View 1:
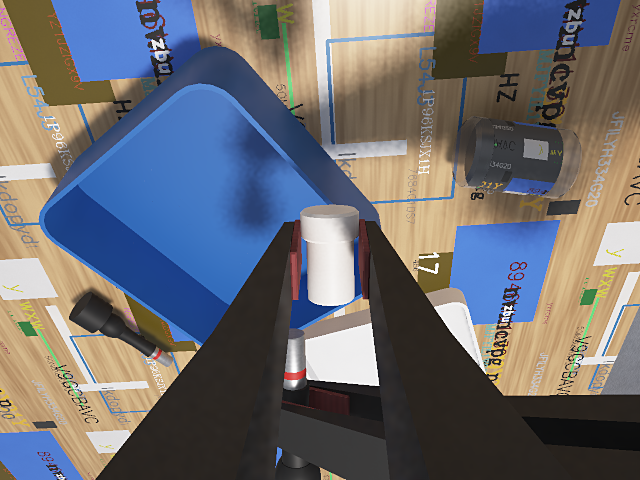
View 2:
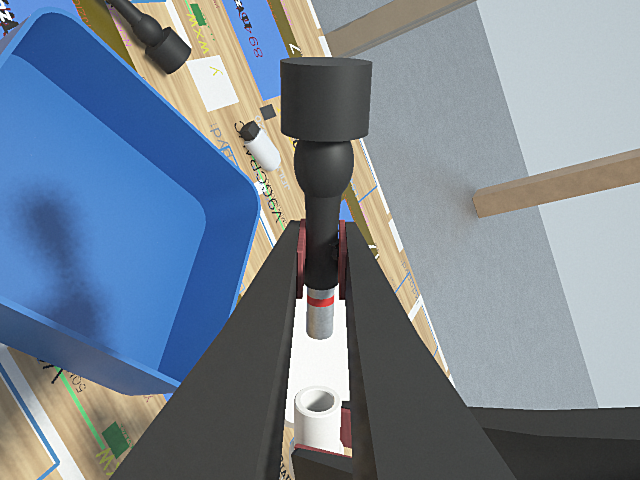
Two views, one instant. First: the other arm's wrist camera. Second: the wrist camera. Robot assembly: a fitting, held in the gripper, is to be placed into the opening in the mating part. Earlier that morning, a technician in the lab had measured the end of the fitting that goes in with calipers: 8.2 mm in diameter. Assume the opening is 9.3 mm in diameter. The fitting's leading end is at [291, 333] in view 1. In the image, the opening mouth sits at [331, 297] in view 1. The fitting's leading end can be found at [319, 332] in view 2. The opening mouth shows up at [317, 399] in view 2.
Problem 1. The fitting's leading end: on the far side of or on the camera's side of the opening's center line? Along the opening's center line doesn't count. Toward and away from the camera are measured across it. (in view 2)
Far side
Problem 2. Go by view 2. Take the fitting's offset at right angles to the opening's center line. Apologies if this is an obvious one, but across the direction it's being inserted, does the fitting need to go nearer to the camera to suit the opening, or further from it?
nearer
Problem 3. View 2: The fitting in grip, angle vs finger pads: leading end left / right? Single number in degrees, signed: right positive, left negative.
0
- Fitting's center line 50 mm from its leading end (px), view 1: [297, 471]
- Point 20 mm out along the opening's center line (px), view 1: [332, 359]
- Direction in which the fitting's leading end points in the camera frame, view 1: [-0.02, -0.97, -0.24]
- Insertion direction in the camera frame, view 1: [-0.02, -0.97, -0.24]
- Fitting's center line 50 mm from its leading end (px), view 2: [323, 172]
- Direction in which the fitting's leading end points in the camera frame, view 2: [-0.02, 0.91, 0.40]
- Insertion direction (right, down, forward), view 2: [-0.02, 0.91, 0.40]
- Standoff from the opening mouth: 13.8 mm
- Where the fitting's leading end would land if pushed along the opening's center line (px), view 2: [318, 369]
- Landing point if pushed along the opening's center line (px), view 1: [290, 291]
